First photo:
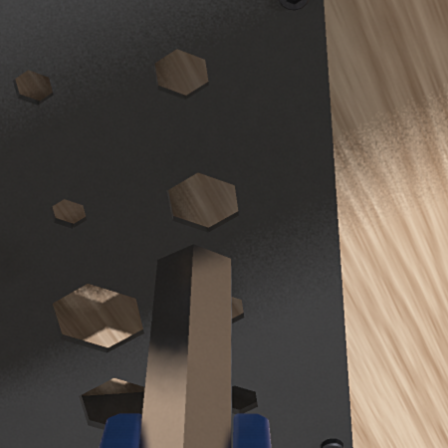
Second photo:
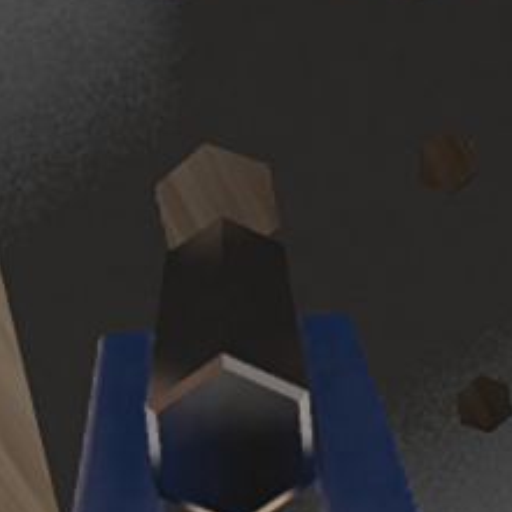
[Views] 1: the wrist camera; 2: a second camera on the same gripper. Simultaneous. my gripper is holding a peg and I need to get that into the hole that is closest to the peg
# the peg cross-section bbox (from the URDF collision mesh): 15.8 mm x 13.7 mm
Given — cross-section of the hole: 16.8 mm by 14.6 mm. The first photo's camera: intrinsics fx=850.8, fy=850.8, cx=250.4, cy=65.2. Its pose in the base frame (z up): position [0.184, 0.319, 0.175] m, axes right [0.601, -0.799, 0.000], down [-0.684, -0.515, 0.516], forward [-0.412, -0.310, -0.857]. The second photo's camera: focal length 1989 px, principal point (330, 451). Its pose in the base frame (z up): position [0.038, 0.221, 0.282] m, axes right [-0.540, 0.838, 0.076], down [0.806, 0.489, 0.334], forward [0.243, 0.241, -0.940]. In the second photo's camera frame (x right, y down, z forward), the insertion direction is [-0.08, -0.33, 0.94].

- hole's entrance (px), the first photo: (203, 203)
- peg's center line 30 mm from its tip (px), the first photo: (188, 412)
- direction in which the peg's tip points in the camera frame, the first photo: [-0.02, -0.56, 0.83]
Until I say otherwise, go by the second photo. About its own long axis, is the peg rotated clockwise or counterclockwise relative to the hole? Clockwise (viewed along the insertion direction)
clockwise
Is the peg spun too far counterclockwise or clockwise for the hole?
Clockwise
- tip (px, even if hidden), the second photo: (227, 281)
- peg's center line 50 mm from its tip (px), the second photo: (230, 394)
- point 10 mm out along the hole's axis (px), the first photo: (200, 235)
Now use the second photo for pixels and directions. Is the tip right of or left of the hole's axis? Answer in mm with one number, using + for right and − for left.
0.5
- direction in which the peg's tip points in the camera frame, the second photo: [-0.05, -0.29, 0.96]
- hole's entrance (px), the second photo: (218, 207)
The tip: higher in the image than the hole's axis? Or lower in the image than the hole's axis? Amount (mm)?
lower, 3.4 mm
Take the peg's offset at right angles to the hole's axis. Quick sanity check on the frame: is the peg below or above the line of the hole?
Below
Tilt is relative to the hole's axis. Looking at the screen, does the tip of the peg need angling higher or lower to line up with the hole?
Higher
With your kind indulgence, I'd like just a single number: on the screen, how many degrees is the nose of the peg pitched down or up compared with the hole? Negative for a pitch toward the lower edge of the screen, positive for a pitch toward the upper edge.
-3°
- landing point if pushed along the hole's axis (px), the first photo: (201, 190)
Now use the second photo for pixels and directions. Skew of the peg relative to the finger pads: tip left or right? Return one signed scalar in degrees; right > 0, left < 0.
1
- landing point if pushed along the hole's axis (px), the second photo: (222, 234)
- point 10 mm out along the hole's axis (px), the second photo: (219, 225)
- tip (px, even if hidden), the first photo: (195, 270)
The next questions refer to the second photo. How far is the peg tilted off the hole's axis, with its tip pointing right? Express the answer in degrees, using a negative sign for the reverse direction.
1
